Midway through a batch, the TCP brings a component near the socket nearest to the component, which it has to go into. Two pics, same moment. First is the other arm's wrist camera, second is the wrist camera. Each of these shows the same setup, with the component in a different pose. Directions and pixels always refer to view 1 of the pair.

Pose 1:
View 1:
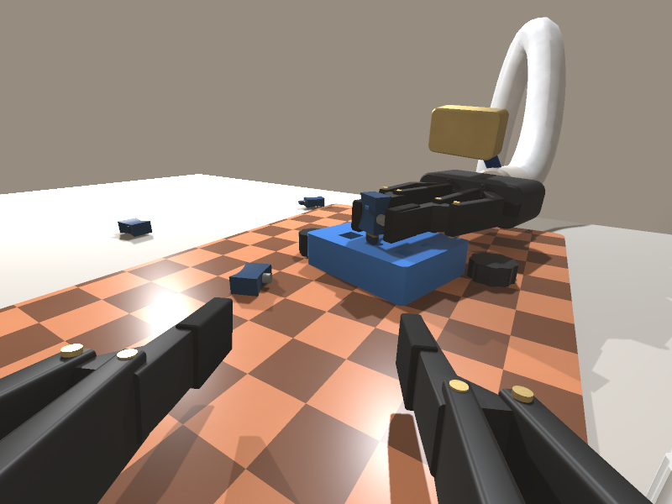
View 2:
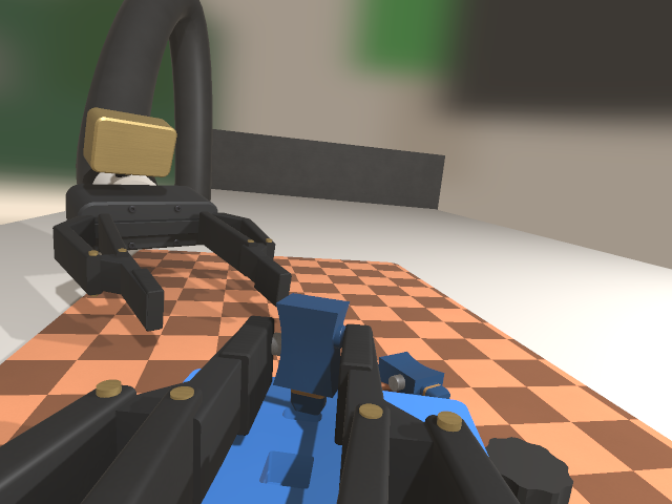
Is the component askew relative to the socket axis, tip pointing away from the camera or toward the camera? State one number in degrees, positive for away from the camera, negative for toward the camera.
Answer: 1.3
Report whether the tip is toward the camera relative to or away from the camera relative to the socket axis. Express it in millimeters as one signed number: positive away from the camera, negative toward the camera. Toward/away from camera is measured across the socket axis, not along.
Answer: -1.2
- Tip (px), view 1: (371, 243)
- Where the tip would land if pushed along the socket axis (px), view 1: (371, 243)

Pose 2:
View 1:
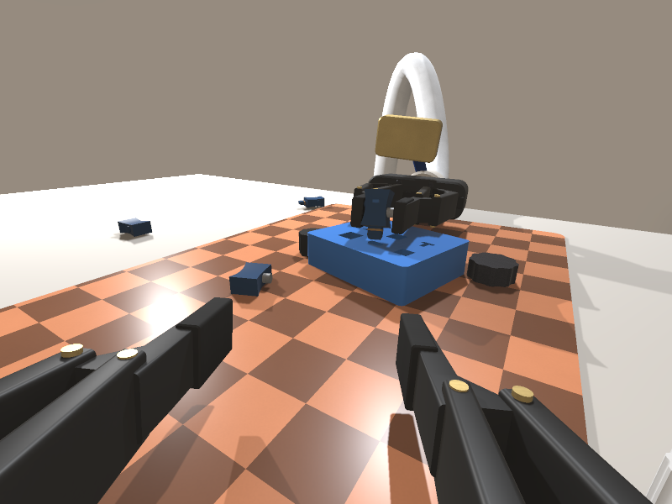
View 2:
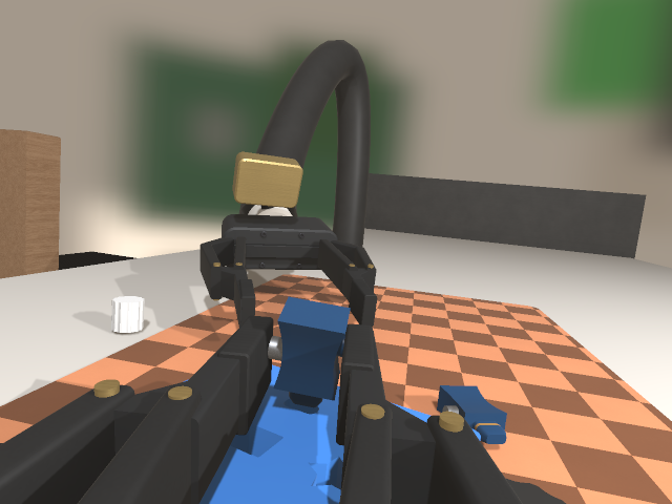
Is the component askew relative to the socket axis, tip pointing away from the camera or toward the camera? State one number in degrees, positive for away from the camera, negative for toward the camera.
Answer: -20.9
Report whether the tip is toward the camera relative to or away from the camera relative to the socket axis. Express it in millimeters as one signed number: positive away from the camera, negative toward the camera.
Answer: 1.5
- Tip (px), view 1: (374, 239)
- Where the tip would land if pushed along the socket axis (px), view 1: (374, 242)

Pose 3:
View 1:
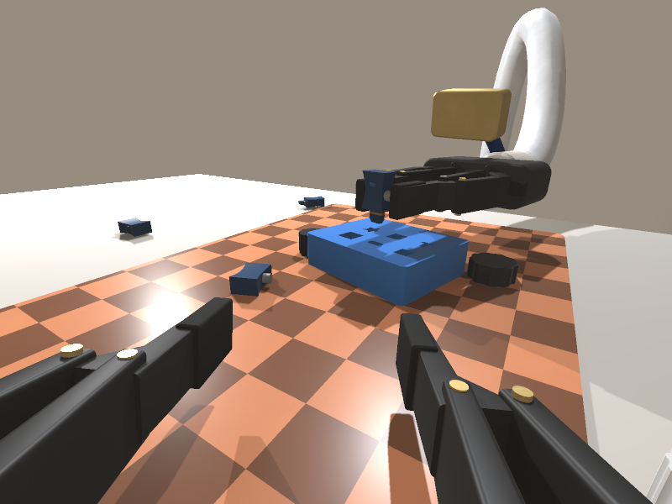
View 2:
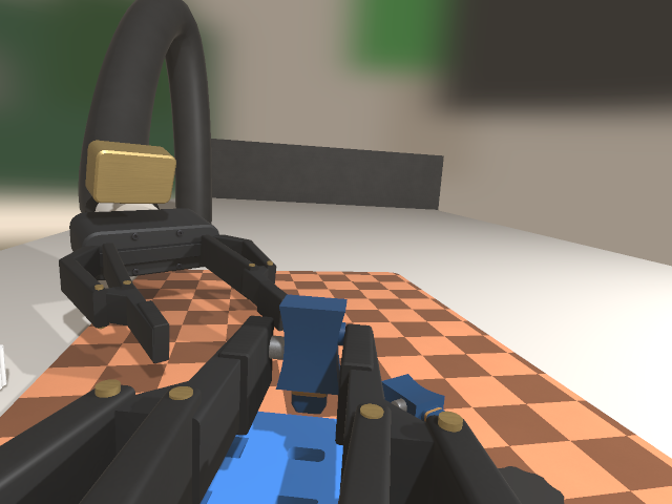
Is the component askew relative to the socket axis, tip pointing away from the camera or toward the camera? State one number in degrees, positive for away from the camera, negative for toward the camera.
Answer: 0.0
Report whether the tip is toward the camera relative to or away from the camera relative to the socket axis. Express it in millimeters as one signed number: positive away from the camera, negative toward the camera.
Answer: 0.0
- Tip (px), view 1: (376, 222)
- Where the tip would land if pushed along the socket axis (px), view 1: (375, 243)

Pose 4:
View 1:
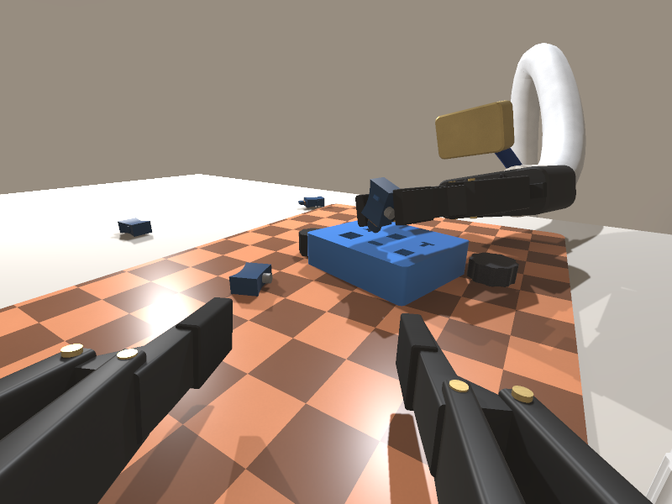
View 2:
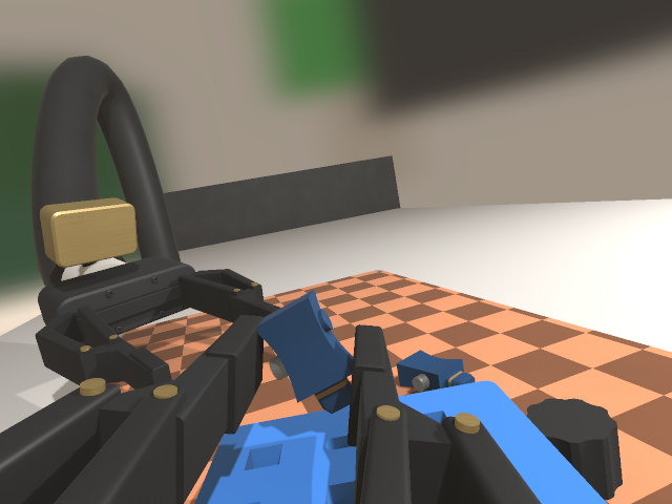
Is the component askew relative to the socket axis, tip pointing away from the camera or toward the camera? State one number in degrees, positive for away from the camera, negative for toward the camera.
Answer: 16.6
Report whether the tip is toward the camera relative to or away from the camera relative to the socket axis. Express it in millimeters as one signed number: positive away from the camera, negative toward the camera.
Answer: -1.2
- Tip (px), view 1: (372, 229)
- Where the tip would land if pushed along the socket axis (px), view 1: (372, 243)

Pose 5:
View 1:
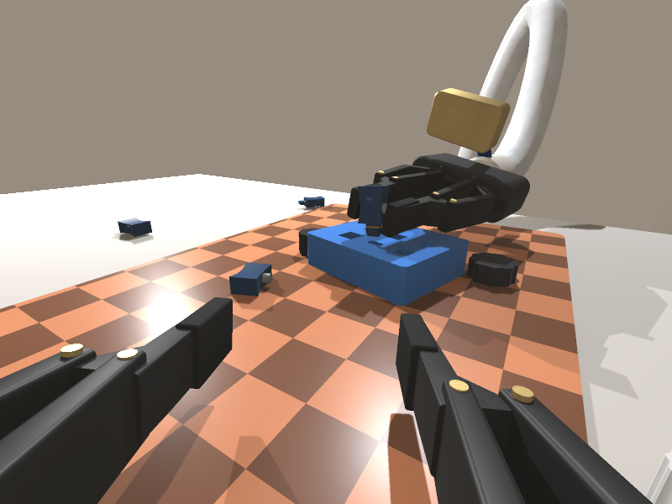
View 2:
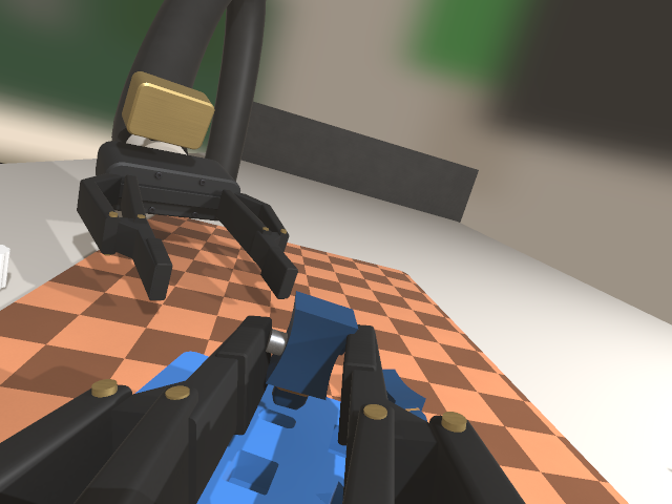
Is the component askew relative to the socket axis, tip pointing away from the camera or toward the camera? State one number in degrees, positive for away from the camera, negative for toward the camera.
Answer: -6.5
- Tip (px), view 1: (373, 236)
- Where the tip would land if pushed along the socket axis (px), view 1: (373, 243)
